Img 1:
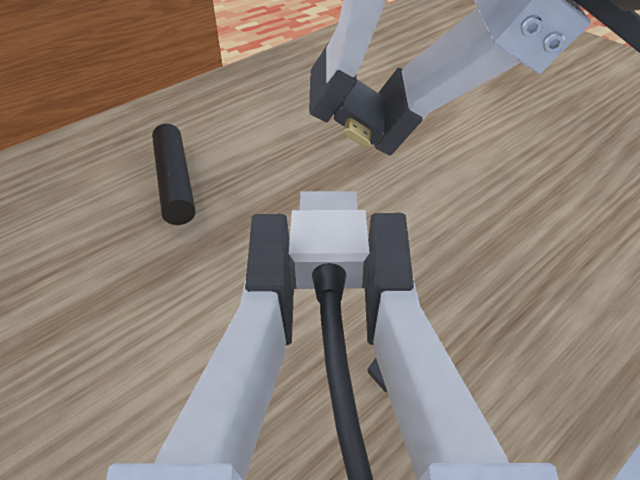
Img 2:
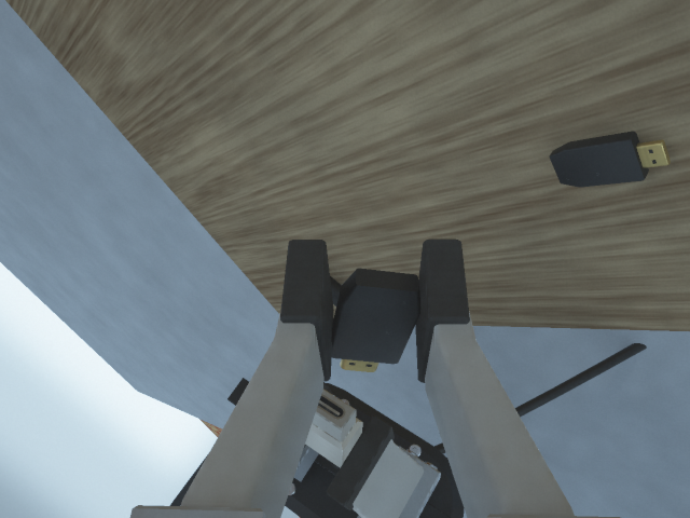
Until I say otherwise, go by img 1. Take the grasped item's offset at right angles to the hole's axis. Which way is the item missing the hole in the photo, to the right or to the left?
It's missing it to the right.
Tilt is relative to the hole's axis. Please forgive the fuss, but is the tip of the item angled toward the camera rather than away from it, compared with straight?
Yes
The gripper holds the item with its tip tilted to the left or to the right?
The tip is tilted to the left.
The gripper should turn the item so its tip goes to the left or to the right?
So the tip goes to the right.
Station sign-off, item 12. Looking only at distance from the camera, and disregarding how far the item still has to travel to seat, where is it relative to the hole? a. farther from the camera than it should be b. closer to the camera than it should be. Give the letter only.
a
